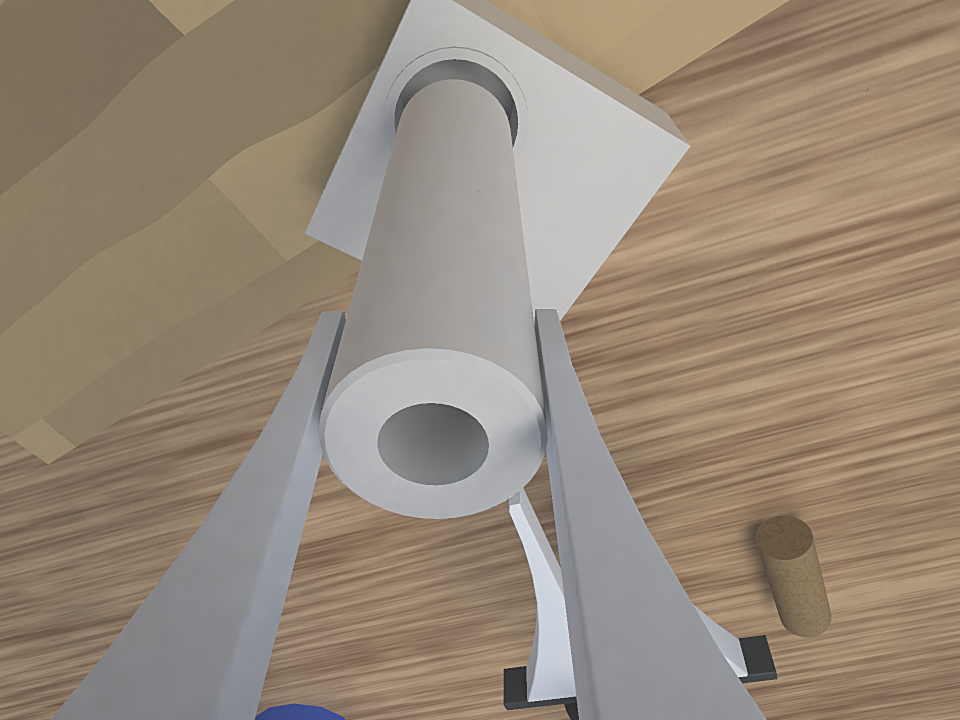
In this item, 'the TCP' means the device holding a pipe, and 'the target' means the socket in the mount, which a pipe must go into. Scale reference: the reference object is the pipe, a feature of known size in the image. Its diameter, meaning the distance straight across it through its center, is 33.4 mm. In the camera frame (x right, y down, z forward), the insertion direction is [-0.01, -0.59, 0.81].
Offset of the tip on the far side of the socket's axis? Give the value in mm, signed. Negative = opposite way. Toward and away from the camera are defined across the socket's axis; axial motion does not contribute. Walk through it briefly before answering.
Tip at (454, 137), socket at (456, 124)
Gap along the axis ≈ 10.3 mm
Pushed straight in, it lands at (455, 126)
Its miss has a component of 1.9 px farther from the camera
Scale that way ≈ 3.26 px/mm
Offset = 1.9 / 3.26 = 0.6 mm
Answer: 0.6

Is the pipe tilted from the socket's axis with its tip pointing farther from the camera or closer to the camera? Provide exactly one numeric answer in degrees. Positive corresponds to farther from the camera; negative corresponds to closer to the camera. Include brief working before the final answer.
Tip at (454, 137)
50 mm back along its center line: (449, 208)
If it were straight, that would be at (449, 208)
The difference has a component of 0.1 px farther from the camera
At about 3.9 px/mm, that's 0.1 / 3.9 = 0.0 mm
Its tail end leans asin(0.0 / 50) = 0° that way
Answer: 0

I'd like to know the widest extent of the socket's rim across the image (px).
125

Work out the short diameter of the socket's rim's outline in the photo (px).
122

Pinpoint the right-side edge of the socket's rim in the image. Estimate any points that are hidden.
(517, 129)

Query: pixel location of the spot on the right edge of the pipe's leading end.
(510, 142)

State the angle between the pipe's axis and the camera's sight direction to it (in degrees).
19

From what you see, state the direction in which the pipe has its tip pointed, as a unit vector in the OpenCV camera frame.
[-0.01, -0.59, 0.81]

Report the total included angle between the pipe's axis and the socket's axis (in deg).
0
